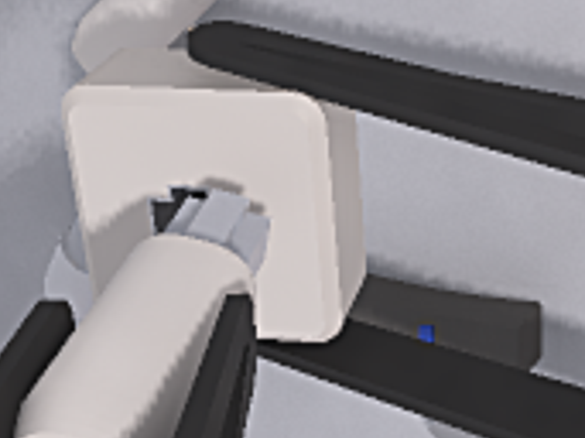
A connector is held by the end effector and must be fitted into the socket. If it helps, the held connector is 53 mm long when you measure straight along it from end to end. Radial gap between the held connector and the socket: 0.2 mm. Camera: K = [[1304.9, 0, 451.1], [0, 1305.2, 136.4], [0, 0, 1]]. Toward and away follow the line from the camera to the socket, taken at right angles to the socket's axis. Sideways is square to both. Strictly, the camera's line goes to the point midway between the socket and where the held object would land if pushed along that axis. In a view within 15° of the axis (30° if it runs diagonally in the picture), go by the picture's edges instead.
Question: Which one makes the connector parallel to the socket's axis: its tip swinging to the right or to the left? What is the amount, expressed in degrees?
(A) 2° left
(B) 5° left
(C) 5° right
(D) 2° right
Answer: D
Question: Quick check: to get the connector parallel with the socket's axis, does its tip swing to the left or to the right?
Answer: Right
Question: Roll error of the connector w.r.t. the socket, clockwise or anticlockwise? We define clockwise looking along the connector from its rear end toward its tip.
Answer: Clockwise
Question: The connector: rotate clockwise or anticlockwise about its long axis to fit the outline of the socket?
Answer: Anticlockwise
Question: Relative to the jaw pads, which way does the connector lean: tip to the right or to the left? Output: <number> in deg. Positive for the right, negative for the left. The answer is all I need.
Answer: +9
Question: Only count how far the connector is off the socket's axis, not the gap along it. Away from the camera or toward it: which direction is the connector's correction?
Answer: Away from the camera.
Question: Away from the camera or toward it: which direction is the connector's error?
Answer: Toward the camera.
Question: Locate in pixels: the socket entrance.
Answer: (193, 224)
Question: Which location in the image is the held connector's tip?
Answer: (227, 227)
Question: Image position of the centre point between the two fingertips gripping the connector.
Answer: (155, 326)
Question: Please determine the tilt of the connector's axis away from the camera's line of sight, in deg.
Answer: 33
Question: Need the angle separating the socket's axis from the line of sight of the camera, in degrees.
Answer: 36
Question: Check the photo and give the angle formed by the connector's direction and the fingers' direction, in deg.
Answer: 11
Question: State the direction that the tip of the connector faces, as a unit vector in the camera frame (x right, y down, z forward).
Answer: [0.13, -0.41, 0.90]
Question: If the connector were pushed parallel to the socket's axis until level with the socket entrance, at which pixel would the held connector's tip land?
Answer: (248, 197)
